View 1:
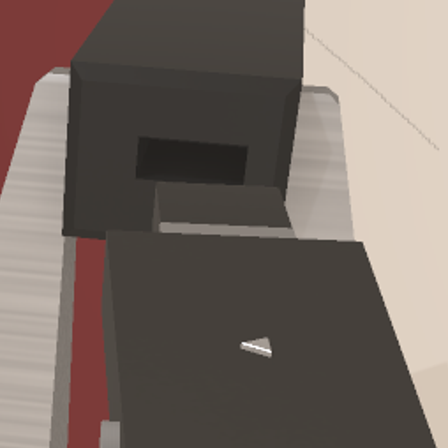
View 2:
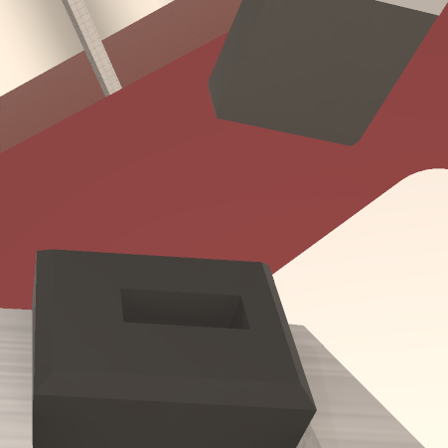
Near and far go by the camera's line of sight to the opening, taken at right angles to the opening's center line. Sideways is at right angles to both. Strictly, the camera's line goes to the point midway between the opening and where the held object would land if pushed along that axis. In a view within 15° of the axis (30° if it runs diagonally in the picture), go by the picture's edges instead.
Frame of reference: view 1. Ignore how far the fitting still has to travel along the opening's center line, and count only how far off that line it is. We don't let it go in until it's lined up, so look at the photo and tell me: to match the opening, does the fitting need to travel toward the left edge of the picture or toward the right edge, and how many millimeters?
Toward the left edge, 4.2 mm

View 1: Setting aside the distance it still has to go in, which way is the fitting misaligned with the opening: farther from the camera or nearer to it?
Nearer

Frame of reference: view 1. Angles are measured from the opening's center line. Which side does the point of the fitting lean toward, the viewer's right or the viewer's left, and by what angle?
The viewer's left, 9°

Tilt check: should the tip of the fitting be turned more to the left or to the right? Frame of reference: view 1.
right

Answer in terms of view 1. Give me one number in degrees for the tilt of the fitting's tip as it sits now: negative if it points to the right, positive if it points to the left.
+9°
